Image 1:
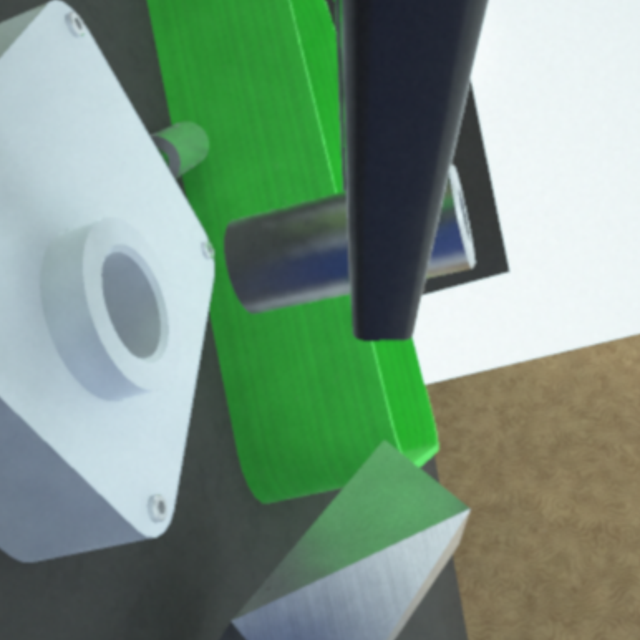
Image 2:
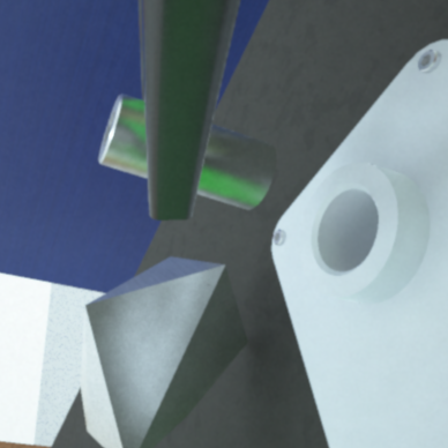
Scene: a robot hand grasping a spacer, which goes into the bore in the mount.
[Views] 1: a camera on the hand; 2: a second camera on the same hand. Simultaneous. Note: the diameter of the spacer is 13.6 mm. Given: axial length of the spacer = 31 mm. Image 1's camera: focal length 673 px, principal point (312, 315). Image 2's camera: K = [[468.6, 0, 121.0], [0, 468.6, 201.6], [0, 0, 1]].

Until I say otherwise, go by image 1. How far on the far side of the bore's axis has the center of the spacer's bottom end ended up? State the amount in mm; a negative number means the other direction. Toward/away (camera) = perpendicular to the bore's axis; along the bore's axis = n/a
-6.0
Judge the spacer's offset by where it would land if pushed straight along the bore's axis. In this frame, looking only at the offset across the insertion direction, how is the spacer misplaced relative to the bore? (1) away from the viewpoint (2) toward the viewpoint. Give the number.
2
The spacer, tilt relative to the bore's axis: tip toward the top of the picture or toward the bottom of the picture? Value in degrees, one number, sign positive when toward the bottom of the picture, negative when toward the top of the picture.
-3
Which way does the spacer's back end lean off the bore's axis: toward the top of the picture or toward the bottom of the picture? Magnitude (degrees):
3° down
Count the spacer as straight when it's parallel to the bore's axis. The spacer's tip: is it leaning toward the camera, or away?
away
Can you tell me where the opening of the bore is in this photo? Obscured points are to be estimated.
(137, 303)
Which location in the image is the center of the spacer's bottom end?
(245, 266)
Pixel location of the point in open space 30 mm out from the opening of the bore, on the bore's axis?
(317, 250)
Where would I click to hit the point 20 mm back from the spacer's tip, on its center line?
(383, 234)
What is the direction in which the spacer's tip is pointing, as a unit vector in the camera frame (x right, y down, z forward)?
[-0.94, 0.19, 0.30]
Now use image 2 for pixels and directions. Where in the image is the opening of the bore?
(341, 229)
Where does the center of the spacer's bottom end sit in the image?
(257, 176)
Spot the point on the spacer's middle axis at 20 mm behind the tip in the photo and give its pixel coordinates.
(162, 145)
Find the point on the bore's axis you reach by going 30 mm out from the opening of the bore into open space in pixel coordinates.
(208, 195)
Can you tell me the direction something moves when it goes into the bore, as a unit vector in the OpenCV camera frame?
[0.95, 0.22, 0.22]
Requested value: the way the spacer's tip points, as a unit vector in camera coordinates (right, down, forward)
[0.95, 0.28, 0.15]
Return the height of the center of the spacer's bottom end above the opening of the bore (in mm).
20.7
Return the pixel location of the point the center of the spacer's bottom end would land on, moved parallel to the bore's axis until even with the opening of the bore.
(346, 200)
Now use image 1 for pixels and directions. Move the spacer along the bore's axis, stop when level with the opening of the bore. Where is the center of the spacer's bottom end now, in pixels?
(118, 304)
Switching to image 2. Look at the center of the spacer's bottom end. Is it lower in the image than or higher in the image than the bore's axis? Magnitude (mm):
5.9 mm higher
